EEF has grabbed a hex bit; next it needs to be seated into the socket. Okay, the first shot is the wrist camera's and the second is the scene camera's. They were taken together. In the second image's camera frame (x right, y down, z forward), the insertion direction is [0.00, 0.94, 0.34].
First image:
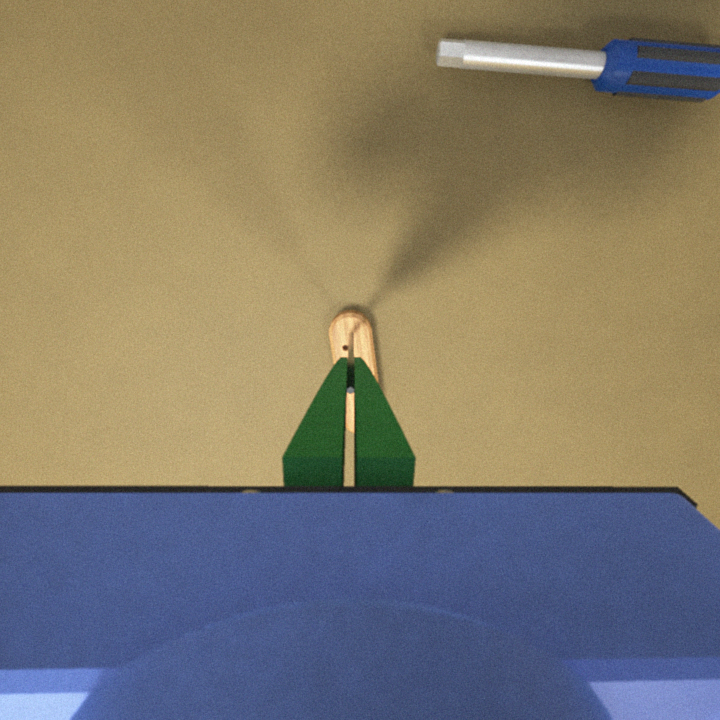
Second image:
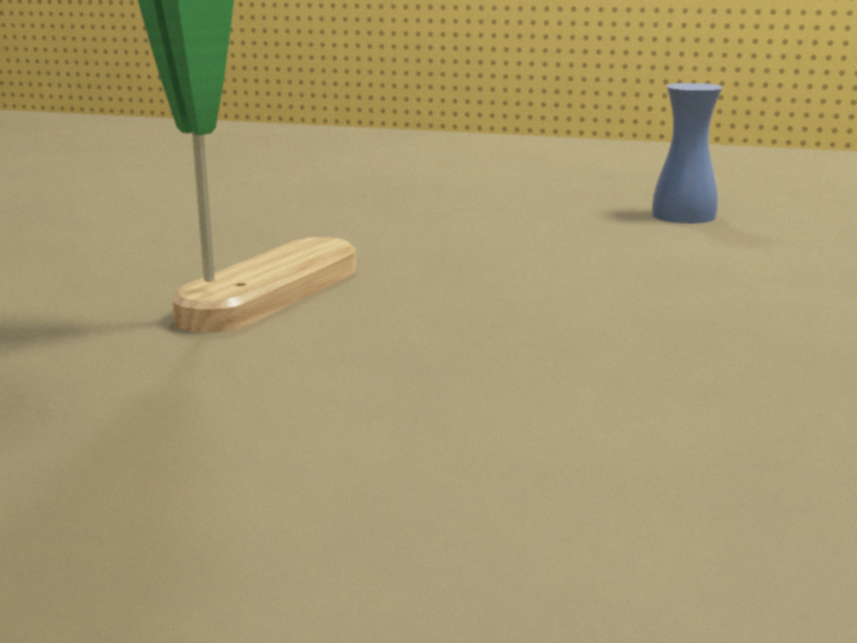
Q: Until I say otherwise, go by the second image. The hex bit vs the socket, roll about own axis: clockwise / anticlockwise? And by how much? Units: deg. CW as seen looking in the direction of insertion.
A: Can't tell exactly from this view: probably between 26° clockwise and 13° anticlockwise. I'd look again from closer, or from another side.
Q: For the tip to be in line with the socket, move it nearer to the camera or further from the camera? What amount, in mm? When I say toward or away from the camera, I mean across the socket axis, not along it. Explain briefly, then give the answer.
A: The second image: tip at (209, 280), socket at (240, 284)
The first image: tip at (351, 334), socket at (345, 347)
Let g be the gap along the axis, d the offset away from the second image's camera, and s the offset to the right in the second image
s ≈ -8.0 mm
In the second image it looks 1.5 mm out along the axis: 0.95 g + 0.3 d = 1.5
In the first image it looks 2.6 mm across the axis (right is positive): 0.78 d - 0.63 s = 2.6
Solving: g = 2.6 mm, d = -3.1 mm
Final answer: further, 3.1 mm
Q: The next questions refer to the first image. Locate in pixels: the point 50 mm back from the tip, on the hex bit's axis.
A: (350, 373)
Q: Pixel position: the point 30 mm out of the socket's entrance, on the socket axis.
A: (344, 370)
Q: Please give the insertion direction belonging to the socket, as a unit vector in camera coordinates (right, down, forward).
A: [-0.04, -0.35, 0.94]
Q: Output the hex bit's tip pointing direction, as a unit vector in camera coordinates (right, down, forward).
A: [-0.04, -0.35, 0.94]
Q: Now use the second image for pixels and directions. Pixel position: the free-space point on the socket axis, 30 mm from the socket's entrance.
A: (232, 174)
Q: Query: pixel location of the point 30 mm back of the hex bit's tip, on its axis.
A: (200, 167)
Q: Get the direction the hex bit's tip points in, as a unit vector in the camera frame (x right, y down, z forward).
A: [0.00, 0.94, 0.34]
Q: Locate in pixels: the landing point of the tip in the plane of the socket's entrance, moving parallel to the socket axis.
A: (209, 290)
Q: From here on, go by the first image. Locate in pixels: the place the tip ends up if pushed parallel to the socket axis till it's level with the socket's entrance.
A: (351, 333)
